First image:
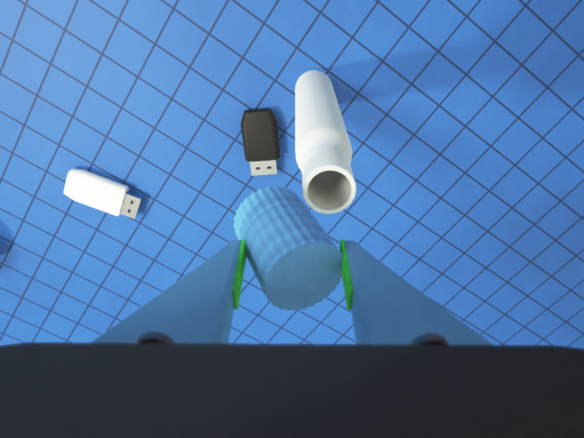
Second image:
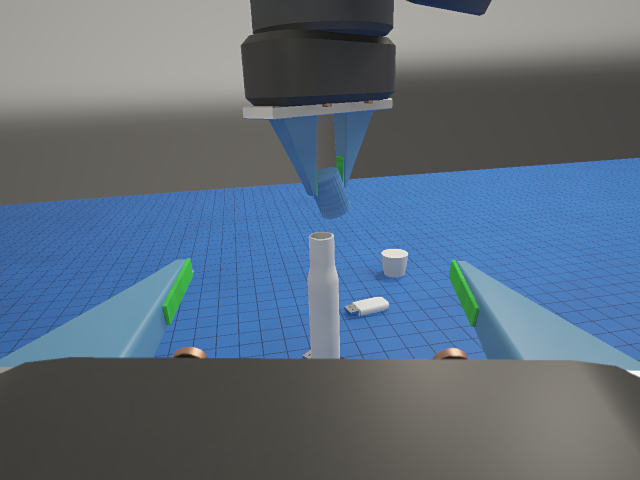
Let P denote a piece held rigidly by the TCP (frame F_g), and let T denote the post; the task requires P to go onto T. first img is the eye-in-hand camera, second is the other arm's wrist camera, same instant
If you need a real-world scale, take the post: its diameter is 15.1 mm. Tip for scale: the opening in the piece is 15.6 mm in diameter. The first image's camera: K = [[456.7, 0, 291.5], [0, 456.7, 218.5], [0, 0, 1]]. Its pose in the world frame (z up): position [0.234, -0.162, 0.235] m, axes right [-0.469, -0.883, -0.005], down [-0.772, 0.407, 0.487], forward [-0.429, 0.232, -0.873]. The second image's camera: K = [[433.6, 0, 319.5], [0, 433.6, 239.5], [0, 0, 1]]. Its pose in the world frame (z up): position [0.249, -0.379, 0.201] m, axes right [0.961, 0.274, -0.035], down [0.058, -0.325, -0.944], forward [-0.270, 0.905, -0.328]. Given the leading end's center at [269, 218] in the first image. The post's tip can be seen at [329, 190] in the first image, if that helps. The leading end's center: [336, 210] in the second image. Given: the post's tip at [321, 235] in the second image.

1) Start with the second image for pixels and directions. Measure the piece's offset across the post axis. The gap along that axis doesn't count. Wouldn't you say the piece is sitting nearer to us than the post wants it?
No
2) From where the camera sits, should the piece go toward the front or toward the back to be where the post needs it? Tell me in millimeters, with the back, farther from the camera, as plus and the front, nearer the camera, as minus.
-14 mm
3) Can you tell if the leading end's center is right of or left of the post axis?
right
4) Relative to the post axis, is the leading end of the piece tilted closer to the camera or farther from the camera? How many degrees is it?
farther, 12°
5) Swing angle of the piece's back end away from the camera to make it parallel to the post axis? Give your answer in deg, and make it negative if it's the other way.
12
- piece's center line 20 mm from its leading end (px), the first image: [297, 264]
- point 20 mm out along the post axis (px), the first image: [334, 226]
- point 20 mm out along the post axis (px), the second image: [320, 202]
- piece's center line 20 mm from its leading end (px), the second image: [325, 182]
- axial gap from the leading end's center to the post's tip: 12 mm
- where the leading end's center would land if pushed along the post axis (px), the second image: [336, 228]
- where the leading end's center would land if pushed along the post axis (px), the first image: [271, 198]
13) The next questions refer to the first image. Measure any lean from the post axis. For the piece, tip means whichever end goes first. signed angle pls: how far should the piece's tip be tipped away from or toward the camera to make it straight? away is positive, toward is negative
+6°
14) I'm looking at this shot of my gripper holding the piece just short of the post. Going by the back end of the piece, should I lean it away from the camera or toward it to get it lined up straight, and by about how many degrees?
Toward the camera, 6°
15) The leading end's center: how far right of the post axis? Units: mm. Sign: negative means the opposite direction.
-17
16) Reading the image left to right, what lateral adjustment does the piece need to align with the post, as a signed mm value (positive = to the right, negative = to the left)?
+17 mm
